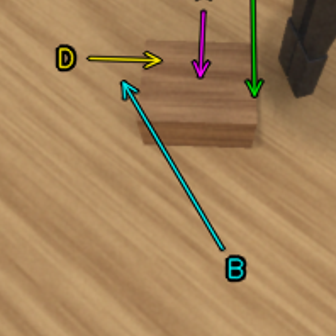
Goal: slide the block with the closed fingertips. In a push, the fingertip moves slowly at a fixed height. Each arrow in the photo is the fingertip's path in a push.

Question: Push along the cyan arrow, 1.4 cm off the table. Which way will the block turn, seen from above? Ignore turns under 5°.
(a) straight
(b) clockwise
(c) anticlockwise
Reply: b
